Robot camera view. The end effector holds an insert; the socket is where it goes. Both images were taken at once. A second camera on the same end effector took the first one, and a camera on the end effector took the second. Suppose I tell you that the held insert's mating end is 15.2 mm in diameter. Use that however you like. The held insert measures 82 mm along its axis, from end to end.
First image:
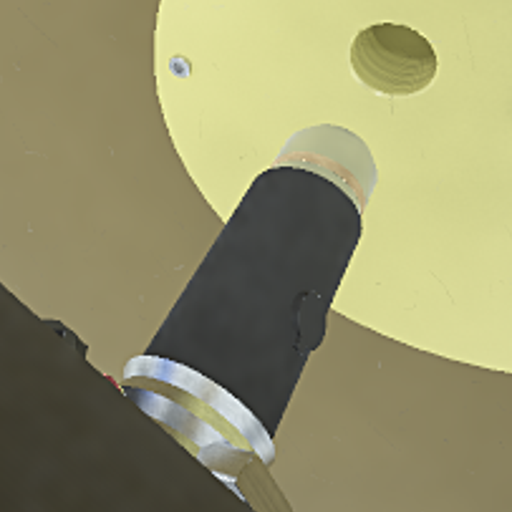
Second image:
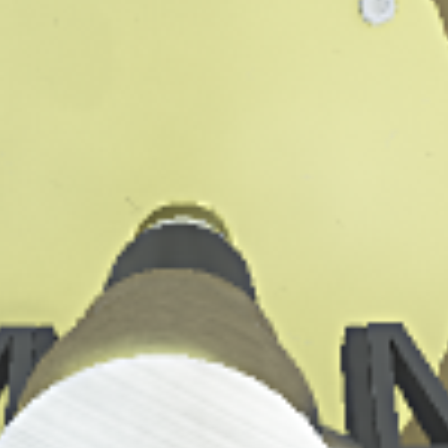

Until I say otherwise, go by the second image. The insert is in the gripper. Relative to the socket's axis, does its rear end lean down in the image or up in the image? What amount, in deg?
1° down

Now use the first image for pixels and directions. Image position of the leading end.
(334, 154)

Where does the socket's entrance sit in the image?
(390, 62)

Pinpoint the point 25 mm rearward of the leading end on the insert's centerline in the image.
(274, 265)

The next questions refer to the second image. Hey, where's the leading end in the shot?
(181, 273)

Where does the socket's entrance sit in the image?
(181, 254)

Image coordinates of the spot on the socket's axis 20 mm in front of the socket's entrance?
(180, 277)

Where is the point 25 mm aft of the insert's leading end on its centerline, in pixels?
(178, 317)

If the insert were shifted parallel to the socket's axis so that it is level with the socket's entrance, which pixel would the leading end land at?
(183, 243)

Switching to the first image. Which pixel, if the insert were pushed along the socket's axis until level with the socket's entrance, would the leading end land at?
(383, 65)

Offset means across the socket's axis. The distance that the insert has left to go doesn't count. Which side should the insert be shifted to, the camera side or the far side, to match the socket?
The camera side, 1 mm.

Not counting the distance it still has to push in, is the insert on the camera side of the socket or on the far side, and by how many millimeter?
On the far side, 1 mm.
